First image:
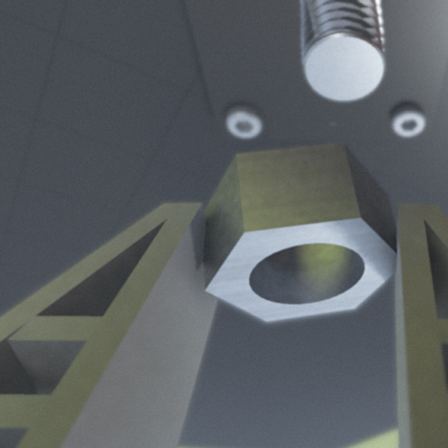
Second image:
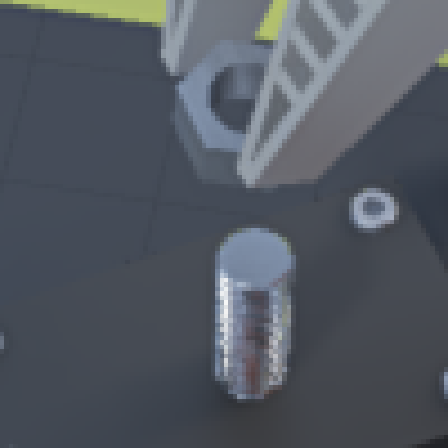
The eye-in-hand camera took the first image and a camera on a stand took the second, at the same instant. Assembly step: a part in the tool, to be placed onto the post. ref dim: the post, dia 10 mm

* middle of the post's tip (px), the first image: (344, 70)
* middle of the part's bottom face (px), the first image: (296, 203)
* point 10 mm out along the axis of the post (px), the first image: (348, 134)
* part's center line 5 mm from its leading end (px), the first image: (302, 244)
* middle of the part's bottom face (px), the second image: (243, 133)
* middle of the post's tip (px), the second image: (255, 257)
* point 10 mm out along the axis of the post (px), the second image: (257, 211)
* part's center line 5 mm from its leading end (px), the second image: (247, 112)
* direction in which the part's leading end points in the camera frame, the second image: [-0.11, 0.60, 0.79]
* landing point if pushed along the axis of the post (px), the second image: (240, 223)
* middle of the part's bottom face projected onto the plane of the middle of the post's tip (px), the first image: (294, 67)
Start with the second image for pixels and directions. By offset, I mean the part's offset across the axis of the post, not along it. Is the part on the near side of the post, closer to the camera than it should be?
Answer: No
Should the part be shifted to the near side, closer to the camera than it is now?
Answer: Yes
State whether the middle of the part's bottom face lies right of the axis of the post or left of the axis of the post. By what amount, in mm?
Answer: 2.1 mm left
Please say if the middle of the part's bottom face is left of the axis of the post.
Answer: yes
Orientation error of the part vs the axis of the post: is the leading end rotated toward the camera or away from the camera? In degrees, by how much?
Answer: 6° away
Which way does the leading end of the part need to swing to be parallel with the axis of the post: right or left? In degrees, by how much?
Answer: 4° right
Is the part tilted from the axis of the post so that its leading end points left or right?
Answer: left
